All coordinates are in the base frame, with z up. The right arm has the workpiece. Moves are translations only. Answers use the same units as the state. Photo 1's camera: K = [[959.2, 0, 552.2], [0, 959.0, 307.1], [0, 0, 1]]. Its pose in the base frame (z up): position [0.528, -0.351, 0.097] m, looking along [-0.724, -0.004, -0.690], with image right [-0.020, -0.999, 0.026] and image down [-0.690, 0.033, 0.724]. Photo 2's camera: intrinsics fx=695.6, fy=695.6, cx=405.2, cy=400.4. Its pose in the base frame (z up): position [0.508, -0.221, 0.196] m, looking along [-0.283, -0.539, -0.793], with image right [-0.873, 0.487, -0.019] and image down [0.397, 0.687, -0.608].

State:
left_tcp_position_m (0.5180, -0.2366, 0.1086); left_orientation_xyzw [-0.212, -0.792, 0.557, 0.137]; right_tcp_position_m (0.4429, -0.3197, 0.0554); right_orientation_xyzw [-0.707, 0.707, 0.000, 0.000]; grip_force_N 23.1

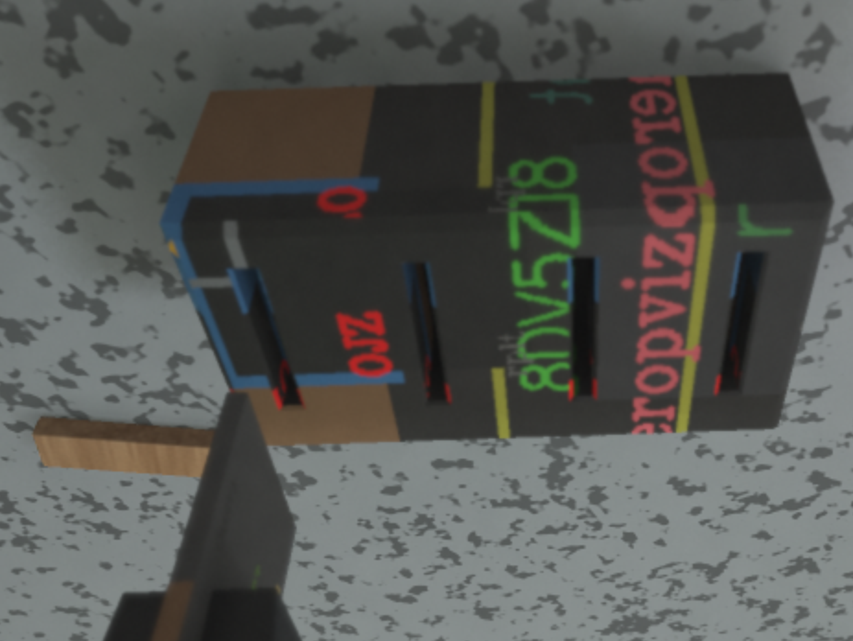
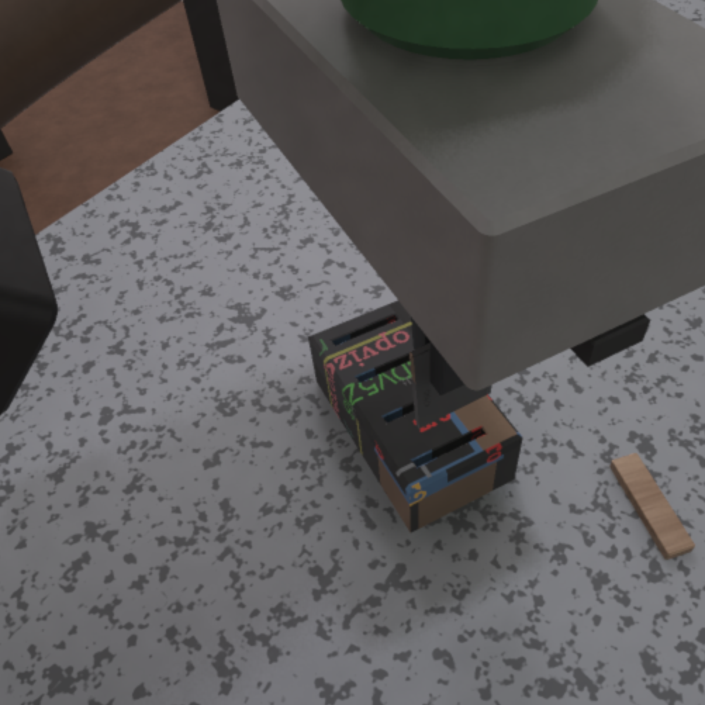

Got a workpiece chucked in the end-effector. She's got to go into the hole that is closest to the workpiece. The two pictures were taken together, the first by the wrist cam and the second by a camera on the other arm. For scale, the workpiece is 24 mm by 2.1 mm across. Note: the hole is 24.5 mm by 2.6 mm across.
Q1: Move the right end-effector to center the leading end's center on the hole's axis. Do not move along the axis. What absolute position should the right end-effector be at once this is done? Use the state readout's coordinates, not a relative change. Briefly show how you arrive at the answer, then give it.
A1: Now at (0.4429, -0.3197, 0.0554)
Move by (0.0019, 0.0018, 0.0000)
x: 0.4429 + 0.0019 = 0.4448
y: -0.3197 + 0.0018 = -0.3179
z: 0.0554 + 0.0000 = 0.0554
=> (0.4448, -0.3179, 0.0554)
